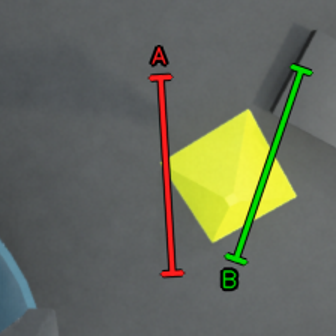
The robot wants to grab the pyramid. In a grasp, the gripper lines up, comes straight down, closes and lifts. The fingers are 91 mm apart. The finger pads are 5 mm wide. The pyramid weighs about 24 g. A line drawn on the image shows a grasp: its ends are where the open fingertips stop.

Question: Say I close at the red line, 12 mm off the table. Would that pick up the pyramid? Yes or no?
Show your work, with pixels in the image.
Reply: Open fingertips: (160, 77) and (172, 273)
Way in: clear.
Between the pads: nothing. They close 6 mm to the side of it.
Answer: No
